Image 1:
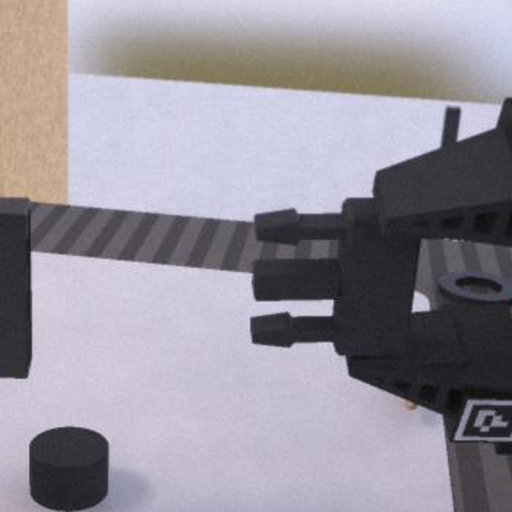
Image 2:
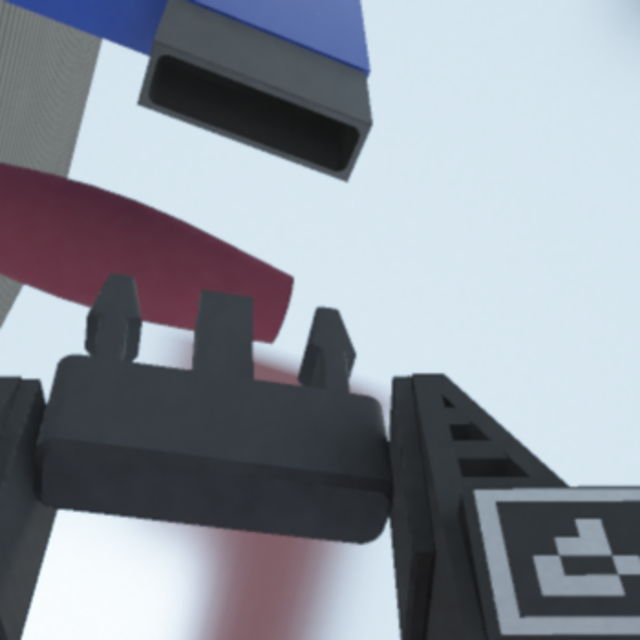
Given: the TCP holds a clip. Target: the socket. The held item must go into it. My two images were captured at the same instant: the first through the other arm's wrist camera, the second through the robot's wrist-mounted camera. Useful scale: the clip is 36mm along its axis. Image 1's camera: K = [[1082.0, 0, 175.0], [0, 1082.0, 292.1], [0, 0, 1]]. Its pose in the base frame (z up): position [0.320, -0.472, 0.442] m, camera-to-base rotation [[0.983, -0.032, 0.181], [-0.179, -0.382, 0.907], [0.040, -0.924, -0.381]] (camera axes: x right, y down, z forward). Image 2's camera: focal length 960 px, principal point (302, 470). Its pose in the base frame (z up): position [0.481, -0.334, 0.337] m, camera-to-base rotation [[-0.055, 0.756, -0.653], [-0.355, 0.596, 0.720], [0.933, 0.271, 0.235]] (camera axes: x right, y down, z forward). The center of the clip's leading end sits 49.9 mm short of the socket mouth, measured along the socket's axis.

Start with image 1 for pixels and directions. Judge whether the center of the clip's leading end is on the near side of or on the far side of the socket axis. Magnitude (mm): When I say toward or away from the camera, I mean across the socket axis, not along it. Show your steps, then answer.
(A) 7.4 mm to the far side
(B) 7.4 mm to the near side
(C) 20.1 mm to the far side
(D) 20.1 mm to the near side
Image 1: leading end at (253, 280), socket at (29, 289)
Image 2: leading end at (223, 313), socket at (255, 115)
Let g be the gap along the axis, d the offset away from image 1's camera, and s the offset downward in image 1
s ≈ -3.1 mm
In image 1 it looks 50.4 mm out along the axis: 1.0 g + 0.09 d = 50.4
In image 2 it looks 25.2 mm out along the axis: 0.36 g + 0.76 d - 0.54 s = 25.2
Solving: g = 49.7 mm, d = 7.4 mm
Final answer: A
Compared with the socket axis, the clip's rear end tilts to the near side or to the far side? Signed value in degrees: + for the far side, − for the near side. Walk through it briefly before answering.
If it were straight, the clip would be seen about 97° from end-on
It's seen about 95° from end-on
Its rear end leans 97 - 95 = 2° to the near side, so its leading end points to the far side
Final answer: -2
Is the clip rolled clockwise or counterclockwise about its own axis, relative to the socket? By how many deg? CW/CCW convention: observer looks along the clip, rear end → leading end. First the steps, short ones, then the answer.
Across its leading end, its midline runs from (251, 336) to (255, 220)
Matched to the socket, that would run from (252, 341) to (254, 216)
So it's rolled about 9° counterclockwise
Final answer: counterclockwise, 9 degrees
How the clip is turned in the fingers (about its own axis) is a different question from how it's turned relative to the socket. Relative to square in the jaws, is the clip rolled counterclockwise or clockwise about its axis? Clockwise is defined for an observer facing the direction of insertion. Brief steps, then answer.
Across its leading end, its midline runs from (251, 336) to (255, 220)
Square in the fingers, that would run from (249, 327) to (257, 229)
So it's rolled about 13° clockwise
Final answer: clockwise
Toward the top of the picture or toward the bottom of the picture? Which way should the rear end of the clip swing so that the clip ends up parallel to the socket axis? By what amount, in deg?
down, 2 degrees
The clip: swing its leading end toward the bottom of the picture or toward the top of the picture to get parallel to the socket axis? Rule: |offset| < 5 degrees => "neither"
neither
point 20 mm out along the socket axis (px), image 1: (121, 291)
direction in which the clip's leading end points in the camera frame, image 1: [-1.00, 0.02, -0.02]
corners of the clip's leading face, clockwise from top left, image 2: (108, 272), (340, 309), (328, 352), (104, 318)
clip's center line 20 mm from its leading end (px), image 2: (220, 406)
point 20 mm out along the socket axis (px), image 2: (250, 166)
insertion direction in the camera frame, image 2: [0.00, -0.66, 0.75]
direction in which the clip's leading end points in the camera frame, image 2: [-0.04, -0.67, 0.74]
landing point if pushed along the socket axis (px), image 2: (242, 157)
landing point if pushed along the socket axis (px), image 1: (32, 275)
